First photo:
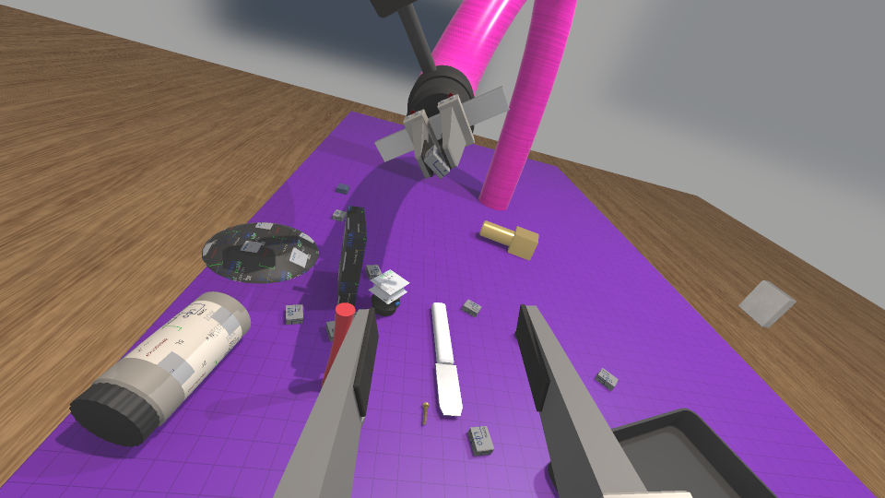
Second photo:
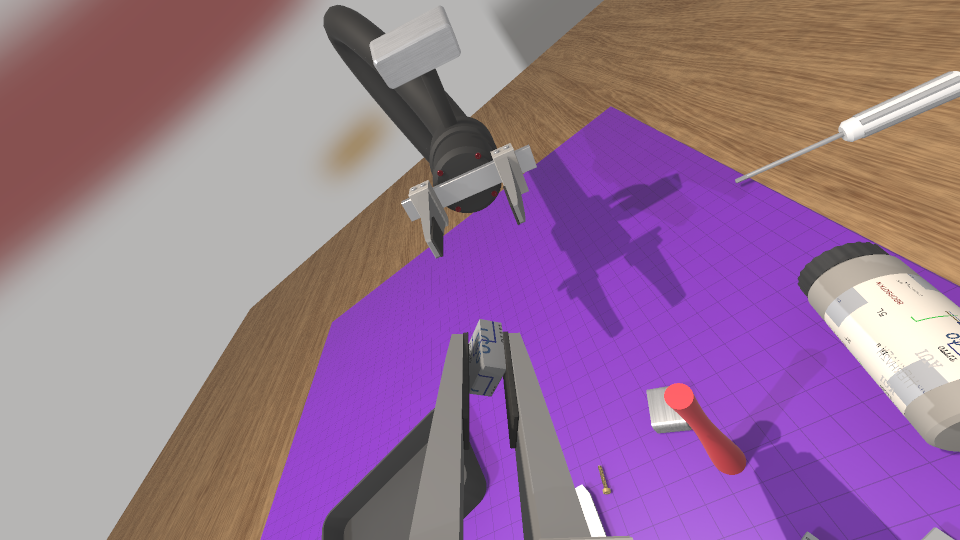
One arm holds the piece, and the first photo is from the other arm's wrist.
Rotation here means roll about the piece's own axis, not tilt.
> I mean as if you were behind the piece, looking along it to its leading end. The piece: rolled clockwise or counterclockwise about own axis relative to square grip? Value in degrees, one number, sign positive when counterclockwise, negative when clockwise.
-18
